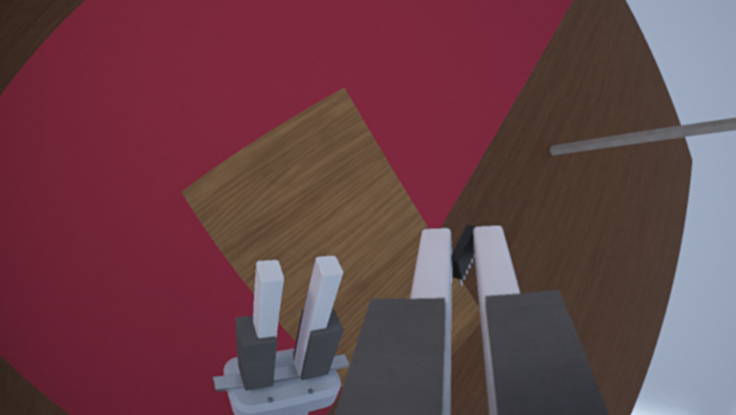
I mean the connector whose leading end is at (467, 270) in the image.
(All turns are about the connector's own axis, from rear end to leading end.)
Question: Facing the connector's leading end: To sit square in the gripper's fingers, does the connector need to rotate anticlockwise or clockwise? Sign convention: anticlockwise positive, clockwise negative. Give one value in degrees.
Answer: -23
